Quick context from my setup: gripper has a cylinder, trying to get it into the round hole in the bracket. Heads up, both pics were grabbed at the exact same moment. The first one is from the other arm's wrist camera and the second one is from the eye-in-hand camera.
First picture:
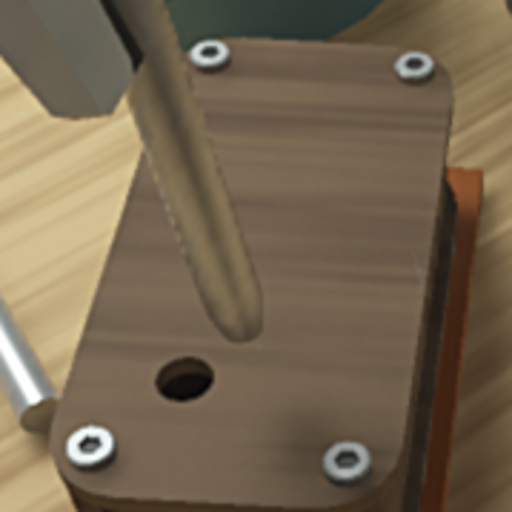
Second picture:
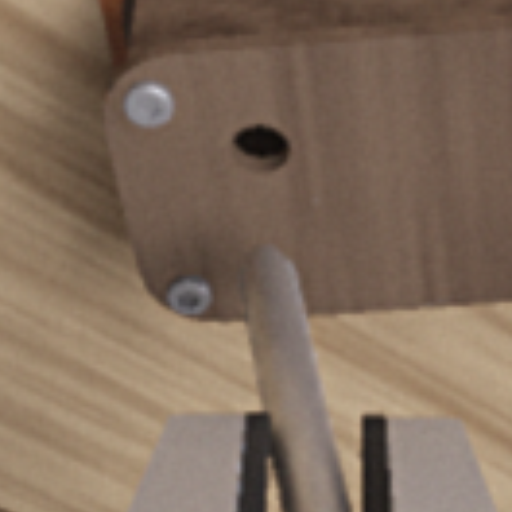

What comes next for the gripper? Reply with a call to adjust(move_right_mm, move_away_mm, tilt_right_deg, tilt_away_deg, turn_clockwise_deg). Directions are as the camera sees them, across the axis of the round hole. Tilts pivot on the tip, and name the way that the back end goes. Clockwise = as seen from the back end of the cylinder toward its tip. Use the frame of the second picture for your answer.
adjust(-1.0, -8.2, -8, 11, 0)
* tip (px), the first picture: [244, 331]
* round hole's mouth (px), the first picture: [184, 379]
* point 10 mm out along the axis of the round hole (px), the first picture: [167, 319]
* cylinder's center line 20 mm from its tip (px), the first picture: [187, 170]
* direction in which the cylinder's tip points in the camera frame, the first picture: [0.13, 0.71, 0.69]
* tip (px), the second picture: [263, 260]
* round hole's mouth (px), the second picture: [260, 149]
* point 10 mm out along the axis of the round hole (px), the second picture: [257, 206]
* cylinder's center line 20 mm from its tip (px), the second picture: [284, 359]
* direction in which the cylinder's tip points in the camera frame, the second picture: [-0.17, -0.54, 0.82]
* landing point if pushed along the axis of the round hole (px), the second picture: [265, 207]
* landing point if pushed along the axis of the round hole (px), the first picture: [256, 386]

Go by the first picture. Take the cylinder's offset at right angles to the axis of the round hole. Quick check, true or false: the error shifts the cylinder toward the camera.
True
